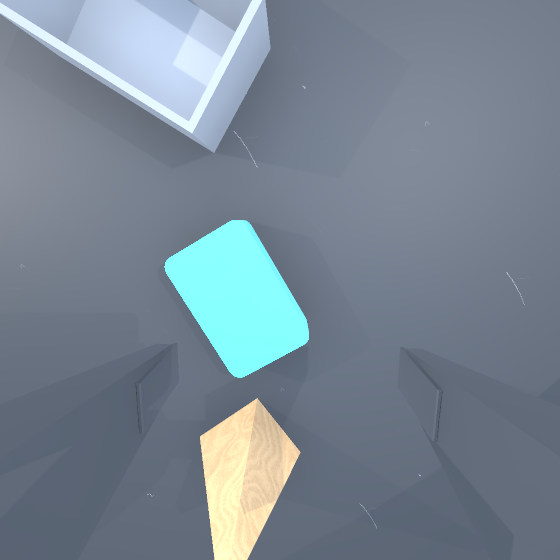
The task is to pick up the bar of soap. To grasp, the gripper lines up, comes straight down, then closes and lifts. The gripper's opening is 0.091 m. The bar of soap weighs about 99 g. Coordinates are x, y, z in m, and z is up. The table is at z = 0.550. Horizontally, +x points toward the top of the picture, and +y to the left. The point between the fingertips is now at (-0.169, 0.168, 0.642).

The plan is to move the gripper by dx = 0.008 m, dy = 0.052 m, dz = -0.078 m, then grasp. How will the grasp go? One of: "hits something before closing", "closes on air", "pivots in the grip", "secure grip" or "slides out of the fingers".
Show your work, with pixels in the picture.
Open fingertips: (138, 300) and (278, 302)
Their height above the table: 0.014 m
Way in: a finger hits the bar of soap at (280, 319).
Answer: hits something before closing

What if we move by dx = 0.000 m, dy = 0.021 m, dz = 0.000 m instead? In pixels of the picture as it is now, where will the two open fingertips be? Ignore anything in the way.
(128, 362) and (347, 366)

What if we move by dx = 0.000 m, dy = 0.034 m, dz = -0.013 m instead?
(115, 349) and (313, 353)
